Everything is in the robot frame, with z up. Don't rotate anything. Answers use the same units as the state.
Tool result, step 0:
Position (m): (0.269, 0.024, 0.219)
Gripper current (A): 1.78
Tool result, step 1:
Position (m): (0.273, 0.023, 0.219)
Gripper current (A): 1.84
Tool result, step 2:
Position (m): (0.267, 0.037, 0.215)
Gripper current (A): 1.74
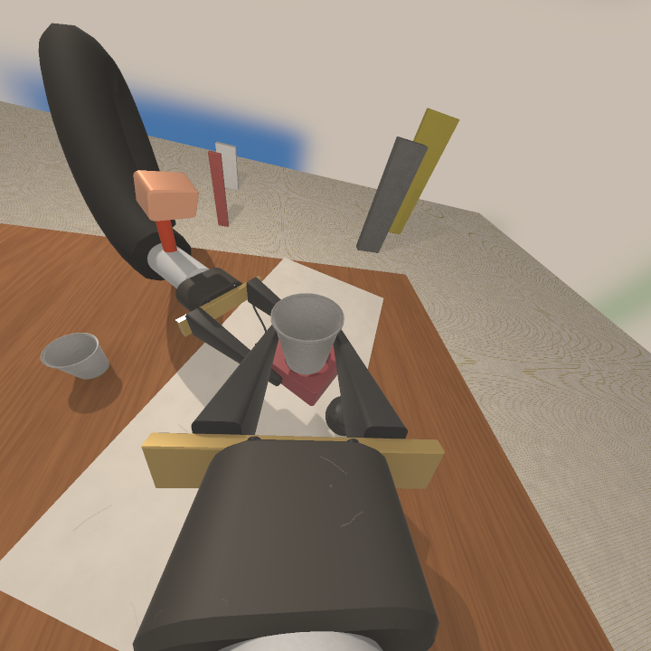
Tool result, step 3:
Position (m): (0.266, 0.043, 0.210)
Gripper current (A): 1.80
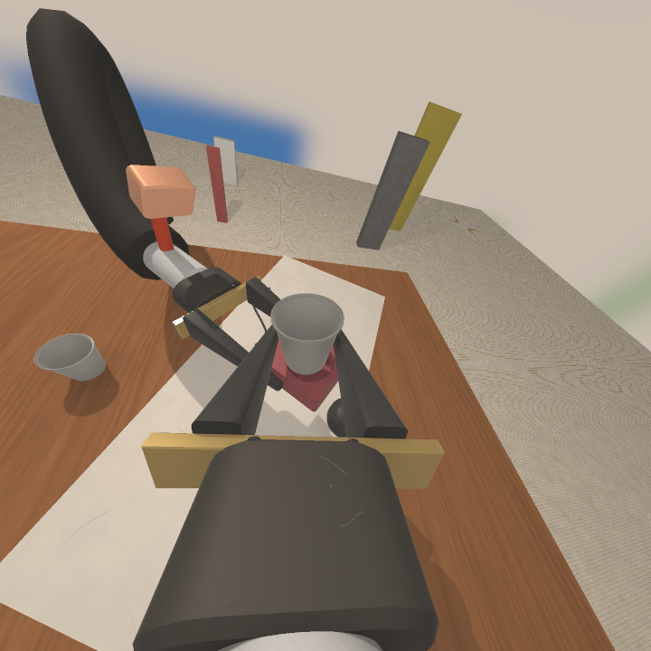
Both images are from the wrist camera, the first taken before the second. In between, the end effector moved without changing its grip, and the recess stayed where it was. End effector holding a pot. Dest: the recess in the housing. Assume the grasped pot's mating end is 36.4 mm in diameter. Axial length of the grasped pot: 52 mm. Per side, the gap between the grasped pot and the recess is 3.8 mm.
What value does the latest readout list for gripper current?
1.80 A
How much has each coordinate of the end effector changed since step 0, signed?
(-0.003, 0.019, -0.009)
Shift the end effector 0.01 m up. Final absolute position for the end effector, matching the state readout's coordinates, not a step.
(0.266, 0.043, 0.220)
